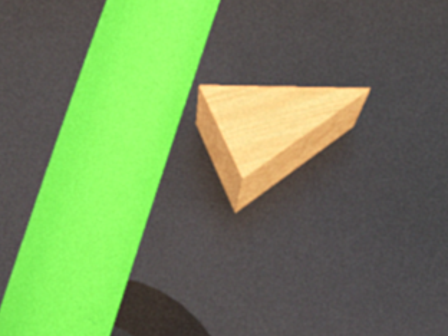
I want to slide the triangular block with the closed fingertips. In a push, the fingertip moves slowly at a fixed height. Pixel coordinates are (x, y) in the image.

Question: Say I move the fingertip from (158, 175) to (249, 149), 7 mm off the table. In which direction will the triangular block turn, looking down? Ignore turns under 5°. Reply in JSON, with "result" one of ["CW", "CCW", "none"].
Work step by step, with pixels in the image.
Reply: In the image, it goes mostly right.
The center of mass is at (267, 134). Projected to the push's height, it's at (264, 145).
The push's line passes through the center of mass.
Pushing right, through the center of mass, slides it with almost no turn.
Answer: {"result": "none"}
